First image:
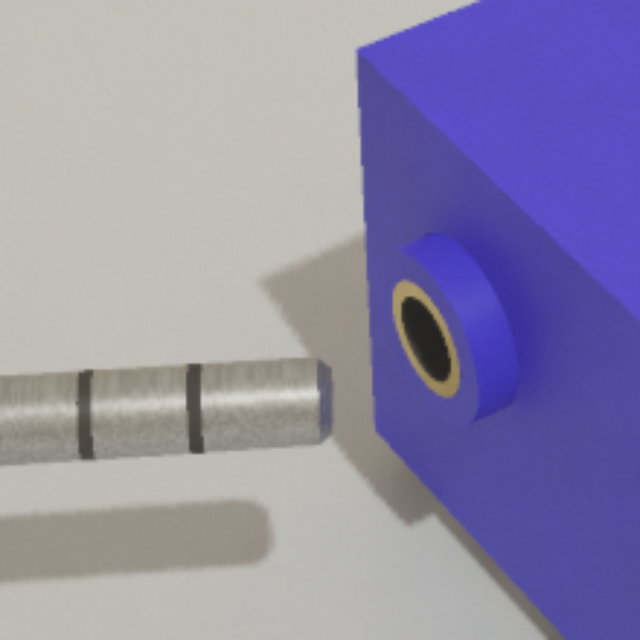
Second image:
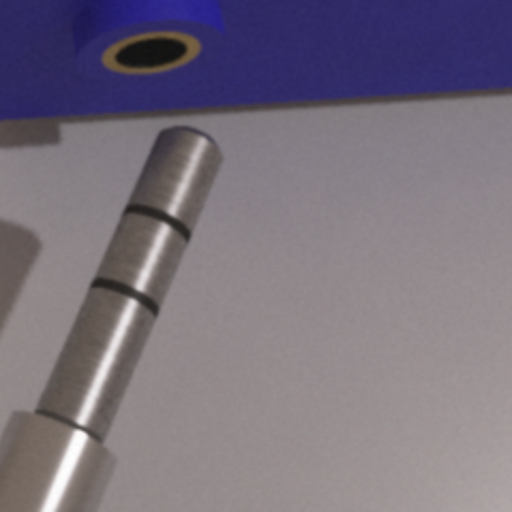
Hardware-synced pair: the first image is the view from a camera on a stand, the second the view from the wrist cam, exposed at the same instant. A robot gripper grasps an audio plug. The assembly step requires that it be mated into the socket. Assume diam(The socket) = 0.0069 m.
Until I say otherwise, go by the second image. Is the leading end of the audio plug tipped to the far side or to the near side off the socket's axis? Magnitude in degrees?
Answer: far side, 8°
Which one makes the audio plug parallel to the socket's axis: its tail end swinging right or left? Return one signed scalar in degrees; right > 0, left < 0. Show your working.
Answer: Leading end at (194, 138)
30 mm back along its center line: (64, 437)
If it were straight, that would be at (247, 472)
The difference has a component of 175.2 px left
At about 12.07 px/mm, that's 175.2 / 12.07 = 14.5 mm
Its tail end leans asin(14.5 / 30) = 29° that way, so its leading end points right
Answer: 29
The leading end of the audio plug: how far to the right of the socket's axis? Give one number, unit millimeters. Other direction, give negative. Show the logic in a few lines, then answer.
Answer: Leading end at (194, 138), socket at (151, 53)
Gap along the axis ≈ 9.4 mm
Pushed straight in, it lands at (179, 46)
Its miss has a component of 28.9 px right
Scale that way ≈ 10.68 px/mm
Offset = 28.9 / 10.68 = 2.7 mm
Answer: 2.7
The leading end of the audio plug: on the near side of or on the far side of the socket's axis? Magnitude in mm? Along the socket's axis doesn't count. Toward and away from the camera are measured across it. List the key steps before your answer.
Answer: The second image: leading end at (194, 138), socket at (151, 53)
The first image: leading end at (332, 399), socket at (426, 339)
Let g be the gap along the axis, d the offset away from the second image's camera, and s the offset to the right in the second image
s ≈ 2.7 mm
In the second image it looks 8.4 mm out along the axis: 0.91 g + 0.41 d = 8.4
In the first image it looks 1.2 mm across the axis (down is positive): 0.83 d + 0.56 s = 1.2
Solving: g = 9.4 mm, d = -0.4 mm
Answer: near side, 0.4 mm
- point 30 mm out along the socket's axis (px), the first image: (51, 511)
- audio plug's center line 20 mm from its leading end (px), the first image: (44, 418)
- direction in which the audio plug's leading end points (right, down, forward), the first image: [0.98, -0.04, 0.18]
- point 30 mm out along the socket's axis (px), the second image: (198, 366)
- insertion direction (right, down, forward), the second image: [-0.08, -0.91, 0.42]
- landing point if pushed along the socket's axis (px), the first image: (444, 348)
